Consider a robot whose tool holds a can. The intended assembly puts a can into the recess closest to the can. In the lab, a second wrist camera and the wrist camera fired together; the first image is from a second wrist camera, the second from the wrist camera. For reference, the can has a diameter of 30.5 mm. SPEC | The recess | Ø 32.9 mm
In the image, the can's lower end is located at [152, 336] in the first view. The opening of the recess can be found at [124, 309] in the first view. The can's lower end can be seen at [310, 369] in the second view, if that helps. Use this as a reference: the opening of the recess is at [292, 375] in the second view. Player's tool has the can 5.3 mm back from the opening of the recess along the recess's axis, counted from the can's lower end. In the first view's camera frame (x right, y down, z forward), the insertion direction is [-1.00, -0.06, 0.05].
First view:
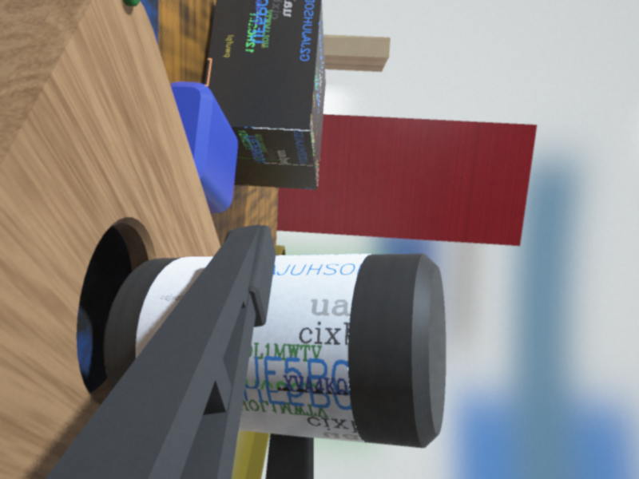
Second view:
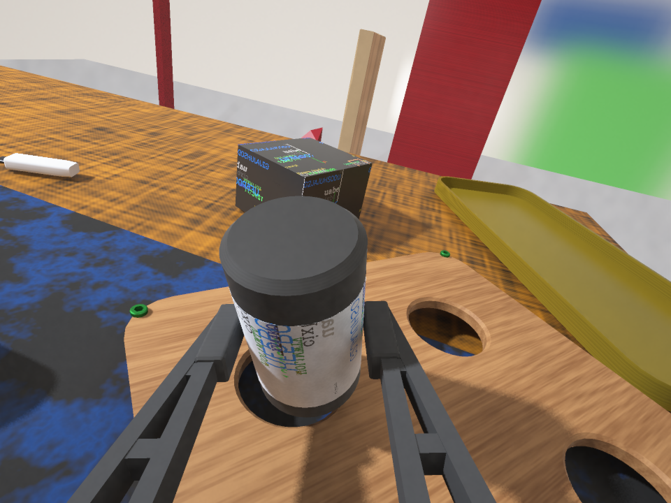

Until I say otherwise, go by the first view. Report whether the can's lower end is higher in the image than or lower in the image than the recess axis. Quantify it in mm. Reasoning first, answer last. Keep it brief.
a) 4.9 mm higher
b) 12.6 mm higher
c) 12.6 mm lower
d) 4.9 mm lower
Leading end at [152, 336], recess at [124, 309]
Gap along the axis ≈ 5.3 mm
Pushed straight in, it lands at [125, 334]
Its miss has a component of 25.6 px toward the bottom of the picture
Scale that way ≈ 5.27 px/mm
Offset = 25.6 / 5.27 = 4.9 mm
=> d

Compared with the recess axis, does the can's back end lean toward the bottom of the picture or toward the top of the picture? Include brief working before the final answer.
Leading end at [152, 336]
50 mm back along its center line: [411, 347]
If it were straight, that would be at [412, 356]
The difference has a component of 10.4 px toward the top of the picture
At about 5.8 px/mm, that's 10.4 / 5.8 = 1.8 mm
Its back end leans asin(1.8 / 50) = 2° that way, so its leading end points toward the bottom of the picture
=> Up

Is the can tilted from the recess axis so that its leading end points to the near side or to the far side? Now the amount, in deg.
16 degrees to the far side

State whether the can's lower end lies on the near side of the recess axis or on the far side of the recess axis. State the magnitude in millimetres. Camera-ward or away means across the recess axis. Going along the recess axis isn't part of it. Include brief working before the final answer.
The first view: leading end at [152, 336], recess at [124, 309]
The second view: leading end at [310, 369], recess at [292, 375]
Let g be the gap along the axis, d the offset away from the first view's camera, and s the offset downward in the first view
s ≈ 4.9 mm
In the first view it looks 5.6 mm out along the axis: 0.92 g + 0.39 d - 0.01 s = 5.6
In the second view it looks 5.1 mm across the axis (right is positive): 0.56 d + 0.83 s = 5.1
Solving: g = 5.4 mm, d = 1.8 mm
=> 1.8 mm to the far side

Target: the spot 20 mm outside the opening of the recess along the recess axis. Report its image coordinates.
[227, 316]

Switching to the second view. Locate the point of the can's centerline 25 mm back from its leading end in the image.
[304, 319]

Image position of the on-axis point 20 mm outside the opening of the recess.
[300, 329]

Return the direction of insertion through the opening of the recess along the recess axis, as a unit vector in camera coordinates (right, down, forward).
[-0.18, 0.84, 0.50]

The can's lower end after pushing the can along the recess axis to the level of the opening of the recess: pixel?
[308, 381]

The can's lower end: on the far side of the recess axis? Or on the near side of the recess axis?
Near side

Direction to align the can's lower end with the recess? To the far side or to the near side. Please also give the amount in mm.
0.9 mm to the far side
